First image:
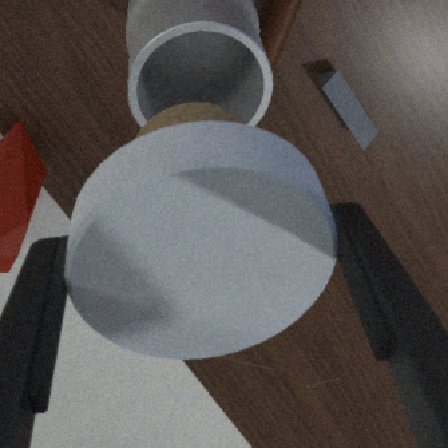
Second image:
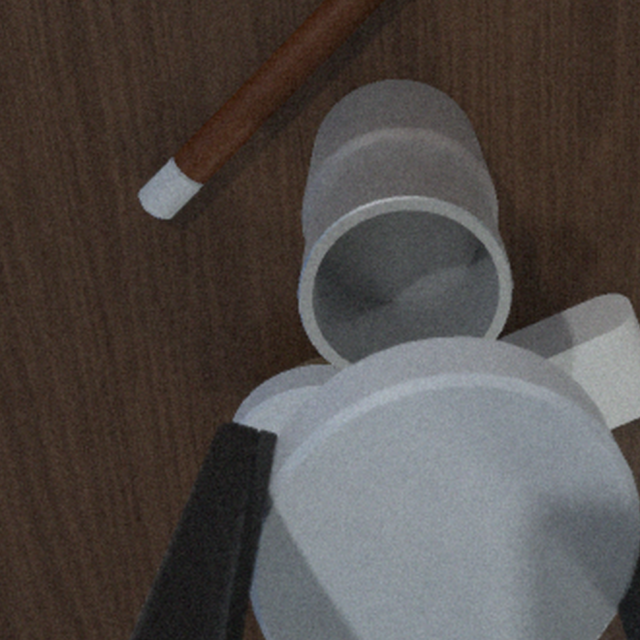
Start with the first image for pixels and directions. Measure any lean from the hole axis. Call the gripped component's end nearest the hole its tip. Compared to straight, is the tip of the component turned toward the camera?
Yes
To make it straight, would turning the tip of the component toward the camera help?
No
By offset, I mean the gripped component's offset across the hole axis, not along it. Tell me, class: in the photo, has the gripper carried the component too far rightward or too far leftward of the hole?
It has carried it too far leftward.
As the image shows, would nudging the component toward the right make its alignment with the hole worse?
No
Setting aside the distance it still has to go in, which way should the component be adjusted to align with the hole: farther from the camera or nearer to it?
Farther
